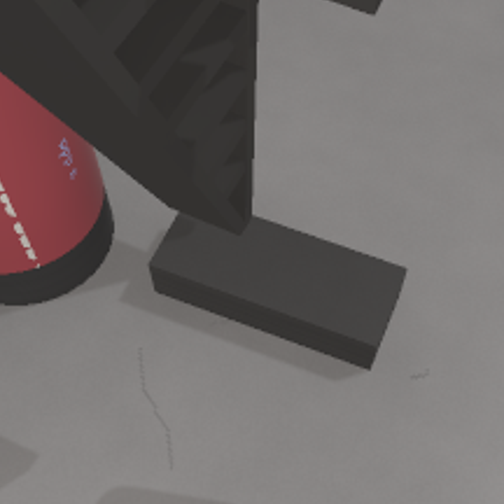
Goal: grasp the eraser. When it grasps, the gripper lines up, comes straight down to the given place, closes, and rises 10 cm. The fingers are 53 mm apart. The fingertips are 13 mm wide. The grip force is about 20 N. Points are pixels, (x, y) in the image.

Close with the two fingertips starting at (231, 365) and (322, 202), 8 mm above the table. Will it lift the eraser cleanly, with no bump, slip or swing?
Yes.
